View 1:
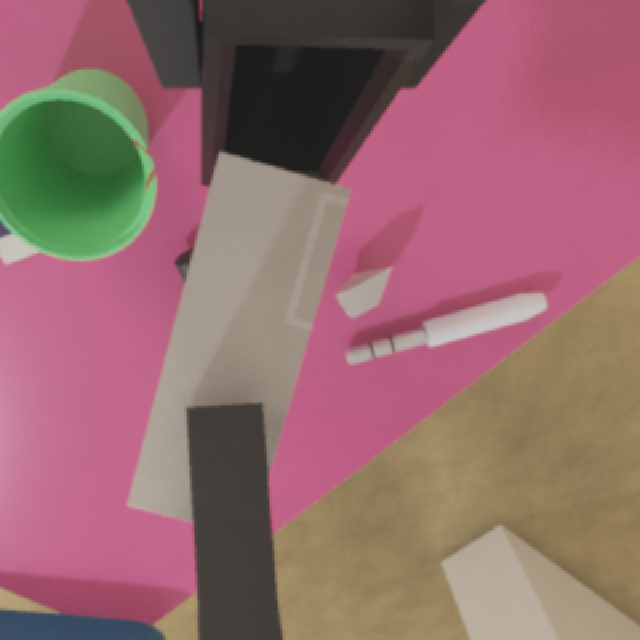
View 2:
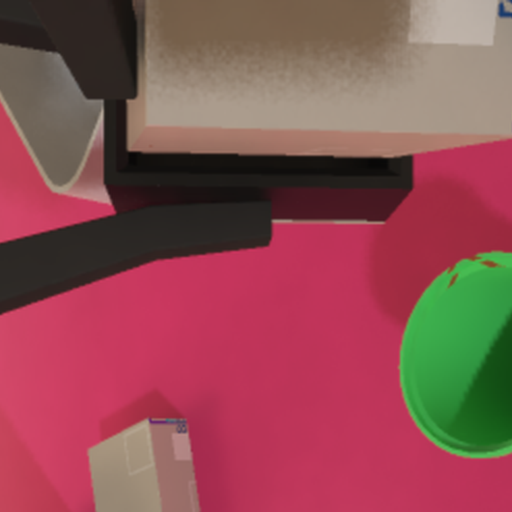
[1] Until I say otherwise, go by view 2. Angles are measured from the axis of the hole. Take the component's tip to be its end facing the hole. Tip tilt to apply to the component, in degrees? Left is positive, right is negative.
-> -10°

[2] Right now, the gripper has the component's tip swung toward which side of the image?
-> Left

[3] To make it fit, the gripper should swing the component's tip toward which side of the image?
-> Right

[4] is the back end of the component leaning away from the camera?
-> no

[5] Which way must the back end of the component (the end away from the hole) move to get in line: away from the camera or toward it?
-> Away from the camera

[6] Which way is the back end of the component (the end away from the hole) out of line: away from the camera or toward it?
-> Toward it

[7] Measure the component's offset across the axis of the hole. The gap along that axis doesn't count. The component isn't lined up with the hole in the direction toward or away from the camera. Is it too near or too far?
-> Too near
